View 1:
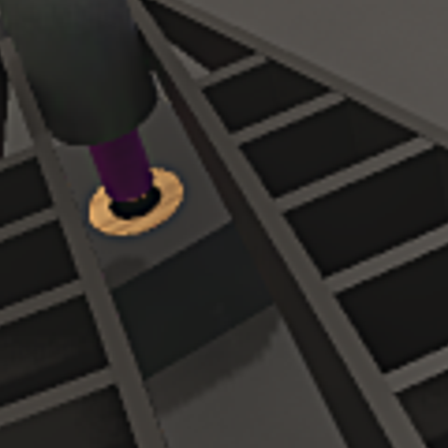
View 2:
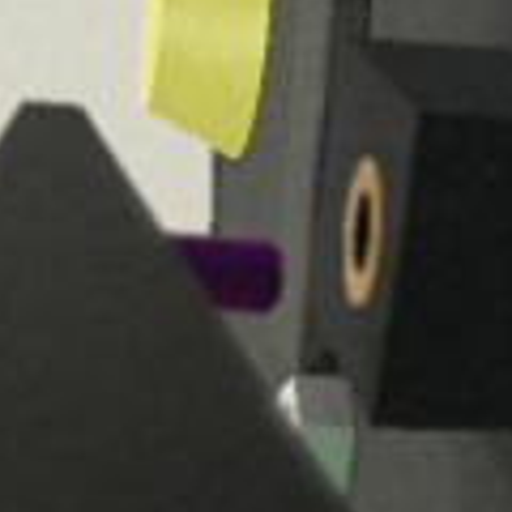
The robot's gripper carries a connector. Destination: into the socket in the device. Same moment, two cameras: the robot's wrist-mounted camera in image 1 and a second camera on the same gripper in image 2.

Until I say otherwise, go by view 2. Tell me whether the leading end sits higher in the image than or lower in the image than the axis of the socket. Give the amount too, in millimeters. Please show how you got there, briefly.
Leading end at (278, 277), socket at (362, 231)
Gap along the axis ≈ 7.0 mm
Pushed straight in, it lands at (377, 283)
Its miss has a component of 50.5 px toward the bottom of the picture
Scale that way ≈ 13.77 px/mm
Offset = 50.5 / 13.77 = 3.7 mm
Final answer: Lower, 3.7 mm
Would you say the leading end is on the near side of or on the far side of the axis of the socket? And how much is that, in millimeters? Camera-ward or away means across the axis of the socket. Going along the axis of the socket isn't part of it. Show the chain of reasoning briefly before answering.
View 2: leading end at (278, 277), socket at (362, 231)
View 1: leading end at (131, 189), socket at (135, 201)
Let g be the gap along the axis, d the offset away from view 2's camera, and s the offset downward in view 2
s ≈ 3.7 mm
In view 2 it looks 5.5 mm out along the axis: 0.97 g + 0.22 d = 5.5
In view 1 it looks 0.0 mm across the axis (right is positive): -0.54 d - 0.84 s = 0.0
Solving: g = 7.0 mm, d = -5.8 mm
Final answer: Near side, 5.8 mm
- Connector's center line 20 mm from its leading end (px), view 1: (75, 35)
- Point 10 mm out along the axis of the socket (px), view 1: (110, 133)
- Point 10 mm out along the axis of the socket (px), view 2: (229, 223)
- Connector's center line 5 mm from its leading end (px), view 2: (207, 273)
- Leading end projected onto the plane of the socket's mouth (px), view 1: (148, 237)
